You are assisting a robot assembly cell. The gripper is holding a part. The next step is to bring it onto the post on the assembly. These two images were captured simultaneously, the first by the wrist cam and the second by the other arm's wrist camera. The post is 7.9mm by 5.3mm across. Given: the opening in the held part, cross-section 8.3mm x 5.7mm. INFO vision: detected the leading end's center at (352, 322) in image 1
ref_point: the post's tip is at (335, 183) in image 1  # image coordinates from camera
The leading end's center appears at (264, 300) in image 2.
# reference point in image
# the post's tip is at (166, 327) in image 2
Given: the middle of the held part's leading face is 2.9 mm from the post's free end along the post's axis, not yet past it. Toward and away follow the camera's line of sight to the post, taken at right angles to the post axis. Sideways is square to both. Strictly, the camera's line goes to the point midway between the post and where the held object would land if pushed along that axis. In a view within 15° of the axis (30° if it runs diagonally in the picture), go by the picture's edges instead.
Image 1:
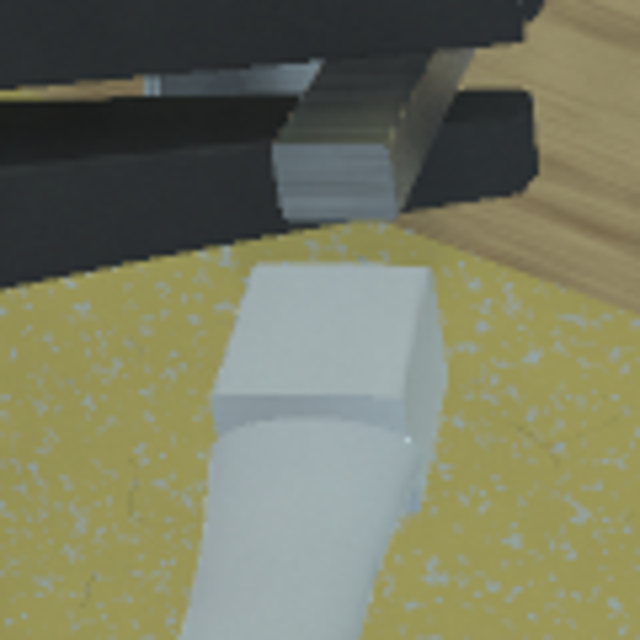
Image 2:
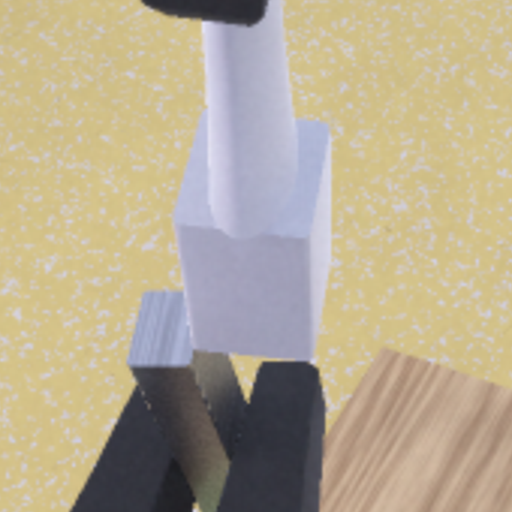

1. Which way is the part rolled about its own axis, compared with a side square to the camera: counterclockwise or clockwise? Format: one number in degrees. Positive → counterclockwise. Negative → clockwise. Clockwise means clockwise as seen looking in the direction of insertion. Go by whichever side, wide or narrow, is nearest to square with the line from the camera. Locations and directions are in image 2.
-12
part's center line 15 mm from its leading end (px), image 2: (254, 165)
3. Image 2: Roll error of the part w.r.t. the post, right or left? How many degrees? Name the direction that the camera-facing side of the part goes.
1° left
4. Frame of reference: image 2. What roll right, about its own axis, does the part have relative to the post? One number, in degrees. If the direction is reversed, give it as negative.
-1
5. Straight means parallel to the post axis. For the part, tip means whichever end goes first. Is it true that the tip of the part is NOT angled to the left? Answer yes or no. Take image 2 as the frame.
no
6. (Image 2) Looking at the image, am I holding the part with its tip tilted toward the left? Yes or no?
Yes
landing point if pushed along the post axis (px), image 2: (271, 322)
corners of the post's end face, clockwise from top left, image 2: (143, 290), (206, 290), (190, 365), (125, 365)
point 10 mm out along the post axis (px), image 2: (132, 247)
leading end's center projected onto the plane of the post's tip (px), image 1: (361, 302)
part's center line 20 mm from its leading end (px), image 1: (302, 511)
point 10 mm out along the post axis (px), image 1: (300, 248)
